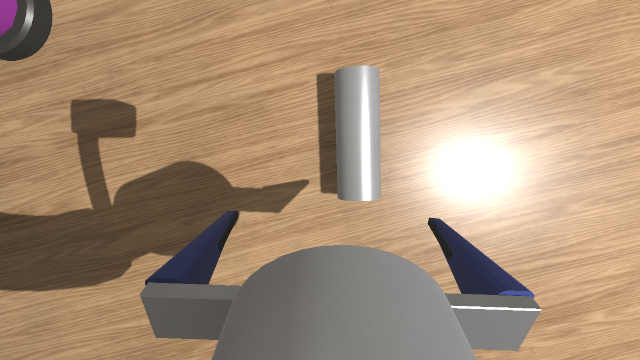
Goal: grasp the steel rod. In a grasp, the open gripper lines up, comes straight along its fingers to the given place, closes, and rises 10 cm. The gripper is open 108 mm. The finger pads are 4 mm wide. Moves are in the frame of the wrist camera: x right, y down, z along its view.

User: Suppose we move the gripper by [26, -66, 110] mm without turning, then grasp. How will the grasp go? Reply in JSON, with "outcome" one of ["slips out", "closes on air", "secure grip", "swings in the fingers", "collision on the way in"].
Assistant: {"outcome": "secure grip"}
